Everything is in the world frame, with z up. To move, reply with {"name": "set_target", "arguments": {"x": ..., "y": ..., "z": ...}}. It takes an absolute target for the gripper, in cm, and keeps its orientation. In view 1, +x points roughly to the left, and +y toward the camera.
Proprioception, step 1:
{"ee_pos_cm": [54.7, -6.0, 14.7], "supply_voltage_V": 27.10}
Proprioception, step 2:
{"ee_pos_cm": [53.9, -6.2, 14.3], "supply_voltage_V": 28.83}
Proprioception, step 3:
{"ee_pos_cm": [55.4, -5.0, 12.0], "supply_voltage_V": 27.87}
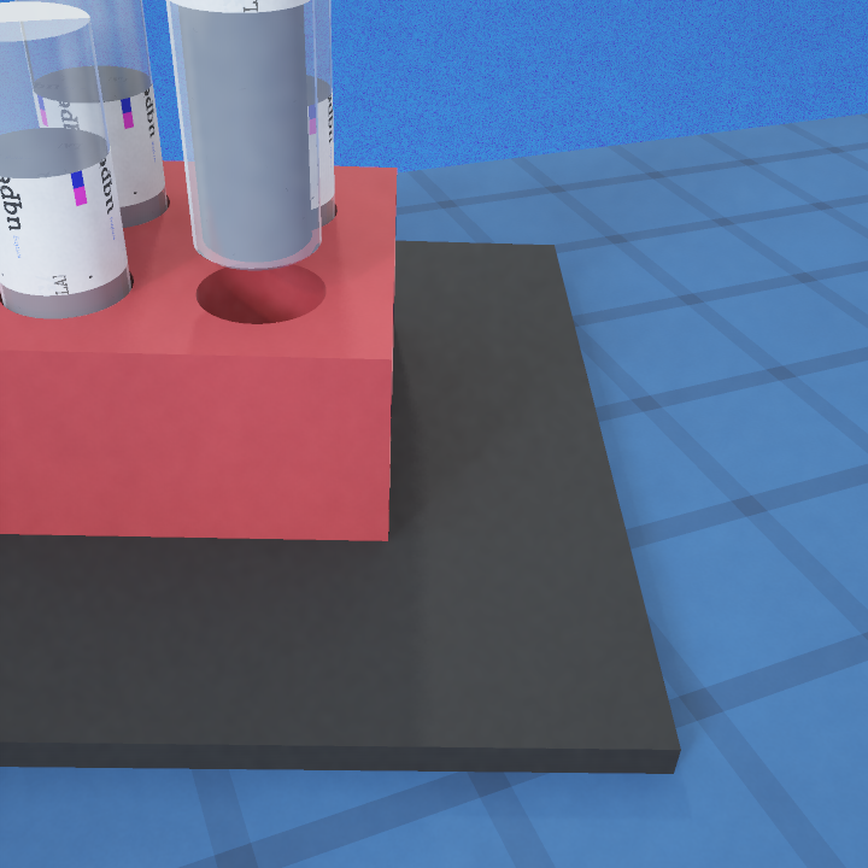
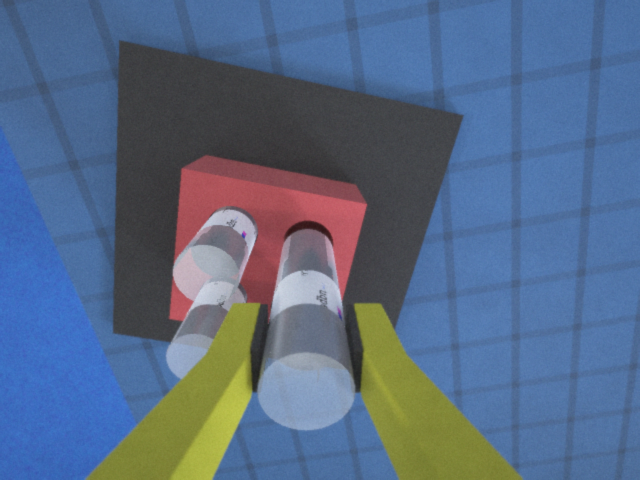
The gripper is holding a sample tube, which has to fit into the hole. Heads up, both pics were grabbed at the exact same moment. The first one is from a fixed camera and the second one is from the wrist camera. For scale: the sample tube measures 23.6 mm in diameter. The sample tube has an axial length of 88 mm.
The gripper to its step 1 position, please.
{"name": "set_target", "arguments": {"x": 54.7, "y": -6.0, "z": 14.7}}
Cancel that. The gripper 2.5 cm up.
{"name": "set_target", "arguments": {"x": 55.4, "y": -5.0, "z": 14.5}}
